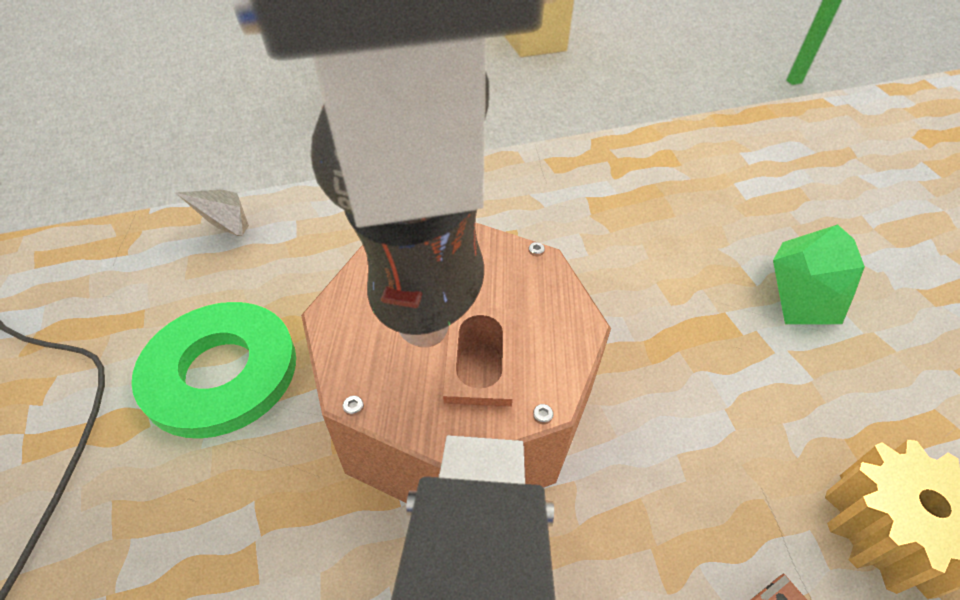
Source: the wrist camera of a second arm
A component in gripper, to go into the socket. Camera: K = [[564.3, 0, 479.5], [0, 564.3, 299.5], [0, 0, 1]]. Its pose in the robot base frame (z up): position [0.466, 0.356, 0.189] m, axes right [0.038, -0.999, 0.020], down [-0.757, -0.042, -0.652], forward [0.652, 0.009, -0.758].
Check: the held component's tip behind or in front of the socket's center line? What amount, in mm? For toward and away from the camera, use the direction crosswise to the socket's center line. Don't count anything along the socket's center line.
1 mm in front
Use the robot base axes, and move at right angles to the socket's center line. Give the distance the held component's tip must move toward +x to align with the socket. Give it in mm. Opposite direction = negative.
2
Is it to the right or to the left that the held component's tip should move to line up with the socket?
Right
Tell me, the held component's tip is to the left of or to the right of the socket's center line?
Left
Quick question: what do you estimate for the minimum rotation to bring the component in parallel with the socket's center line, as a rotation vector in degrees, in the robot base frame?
[2, 3, 0]
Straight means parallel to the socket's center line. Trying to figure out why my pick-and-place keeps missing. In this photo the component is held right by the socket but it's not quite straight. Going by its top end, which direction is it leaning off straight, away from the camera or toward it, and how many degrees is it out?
Toward the camera, 2.8°
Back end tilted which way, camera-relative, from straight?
Toward the camera.
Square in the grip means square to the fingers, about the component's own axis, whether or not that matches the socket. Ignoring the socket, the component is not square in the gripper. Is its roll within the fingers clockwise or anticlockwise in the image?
Clockwise
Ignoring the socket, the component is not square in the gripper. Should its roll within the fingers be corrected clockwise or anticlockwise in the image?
Anticlockwise
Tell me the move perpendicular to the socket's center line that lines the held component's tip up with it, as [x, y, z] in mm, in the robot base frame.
[2.3, -14.0, 0.0]
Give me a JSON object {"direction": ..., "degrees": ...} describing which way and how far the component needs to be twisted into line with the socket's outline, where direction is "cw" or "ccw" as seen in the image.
{"direction": "ccw", "degrees": 9.5}
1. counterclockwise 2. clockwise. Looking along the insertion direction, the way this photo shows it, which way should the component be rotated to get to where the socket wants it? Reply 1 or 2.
1
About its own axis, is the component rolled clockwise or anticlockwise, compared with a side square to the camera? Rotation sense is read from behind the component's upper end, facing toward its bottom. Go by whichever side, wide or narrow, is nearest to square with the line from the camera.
Clockwise
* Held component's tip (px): (431, 312)
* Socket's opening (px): (480, 349)
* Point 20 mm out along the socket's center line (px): (481, 308)
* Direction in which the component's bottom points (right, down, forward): [0.01, 0.61, 0.79]
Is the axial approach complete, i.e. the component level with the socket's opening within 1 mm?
No
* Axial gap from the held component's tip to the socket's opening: 20 mm
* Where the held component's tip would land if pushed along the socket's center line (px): (434, 353)
